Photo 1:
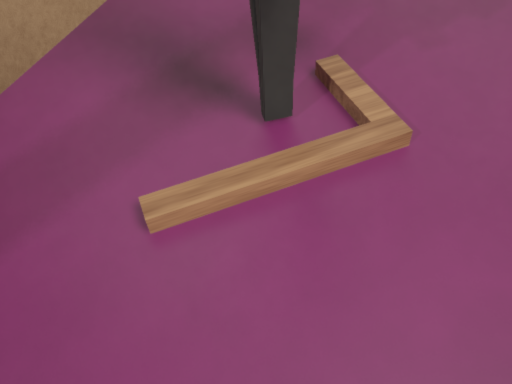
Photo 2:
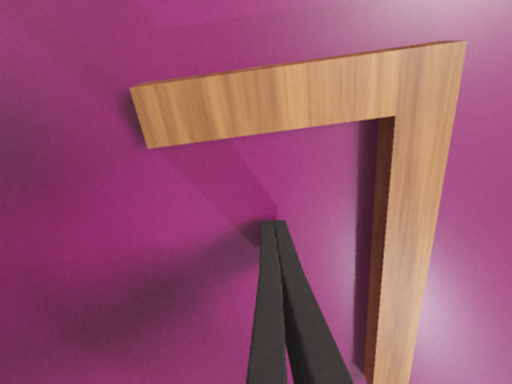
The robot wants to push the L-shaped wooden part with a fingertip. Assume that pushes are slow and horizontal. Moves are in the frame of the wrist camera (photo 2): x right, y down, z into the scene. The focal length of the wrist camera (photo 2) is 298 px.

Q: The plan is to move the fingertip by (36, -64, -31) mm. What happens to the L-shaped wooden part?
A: It slides, and turns clockwise by about 10° (seen from above).

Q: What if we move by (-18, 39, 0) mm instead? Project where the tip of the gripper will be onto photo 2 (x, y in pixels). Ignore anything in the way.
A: (227, 338)

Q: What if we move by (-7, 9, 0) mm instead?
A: (254, 263)
